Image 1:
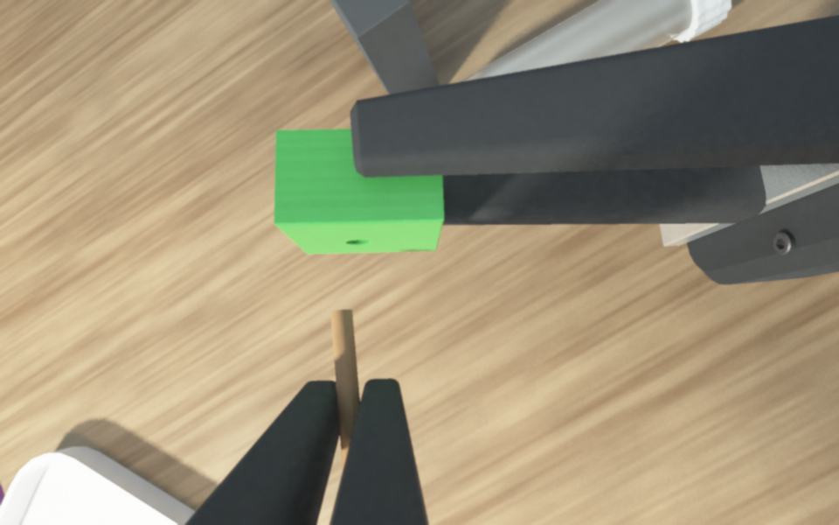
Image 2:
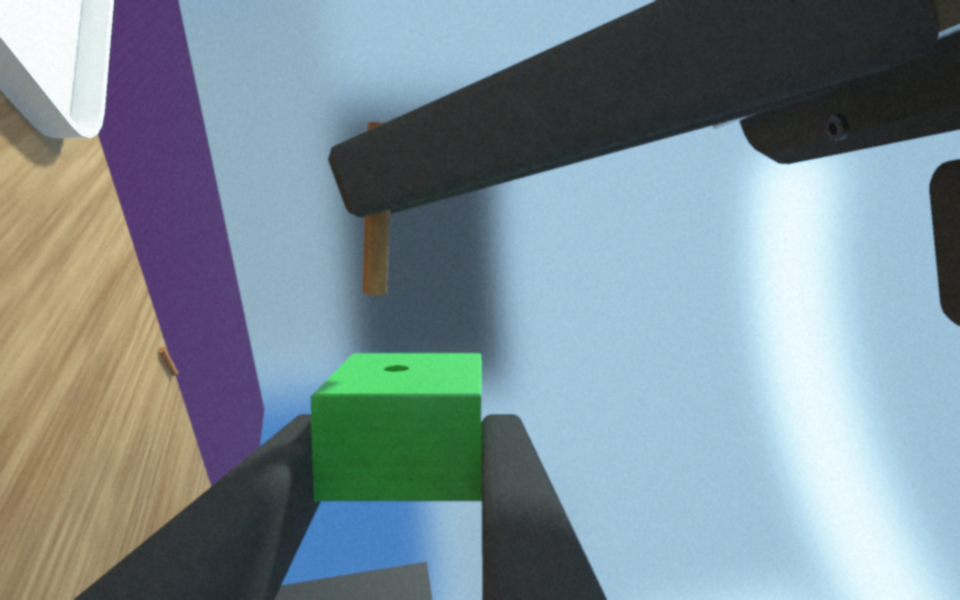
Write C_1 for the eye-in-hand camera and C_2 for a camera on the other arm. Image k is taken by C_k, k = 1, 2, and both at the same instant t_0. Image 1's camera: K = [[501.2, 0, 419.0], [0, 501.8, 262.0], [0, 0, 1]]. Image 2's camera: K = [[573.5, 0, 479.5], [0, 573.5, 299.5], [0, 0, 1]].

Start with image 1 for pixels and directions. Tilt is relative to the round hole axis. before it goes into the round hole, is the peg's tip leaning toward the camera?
no
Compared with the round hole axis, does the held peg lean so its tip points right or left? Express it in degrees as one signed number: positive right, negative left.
-4.4
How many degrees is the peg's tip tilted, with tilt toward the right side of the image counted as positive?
-4.4°
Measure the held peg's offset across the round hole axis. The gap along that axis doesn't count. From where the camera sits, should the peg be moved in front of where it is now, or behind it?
in front
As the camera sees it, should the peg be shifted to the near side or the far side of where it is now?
the near side
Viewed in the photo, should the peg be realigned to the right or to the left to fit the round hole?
Right
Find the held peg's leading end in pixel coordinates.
(341,311)
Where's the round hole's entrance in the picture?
(358,242)
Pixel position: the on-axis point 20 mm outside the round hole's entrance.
(359,351)
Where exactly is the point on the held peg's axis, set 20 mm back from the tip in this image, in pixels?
(350,420)
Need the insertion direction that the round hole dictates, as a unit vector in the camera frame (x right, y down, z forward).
[-0.03, -0.98, 0.17]
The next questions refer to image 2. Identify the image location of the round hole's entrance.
(396,368)
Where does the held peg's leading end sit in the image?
(374,292)
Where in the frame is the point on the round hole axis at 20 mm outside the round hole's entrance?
(394,248)
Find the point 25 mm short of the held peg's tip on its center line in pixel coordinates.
(379,142)
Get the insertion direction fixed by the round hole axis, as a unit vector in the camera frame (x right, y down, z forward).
[0.00, 0.99, 0.12]
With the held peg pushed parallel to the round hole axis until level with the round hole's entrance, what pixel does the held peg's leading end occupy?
(376,363)
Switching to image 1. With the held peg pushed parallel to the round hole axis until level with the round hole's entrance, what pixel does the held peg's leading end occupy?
(341,247)
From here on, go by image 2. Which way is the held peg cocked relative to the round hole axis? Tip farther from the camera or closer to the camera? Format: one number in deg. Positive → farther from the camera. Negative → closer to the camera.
5.6
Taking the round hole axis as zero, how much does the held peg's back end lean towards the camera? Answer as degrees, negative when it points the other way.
5.6
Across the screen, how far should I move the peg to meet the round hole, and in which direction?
3.4 mm to the right
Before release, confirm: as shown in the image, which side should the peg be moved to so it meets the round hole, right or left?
Right
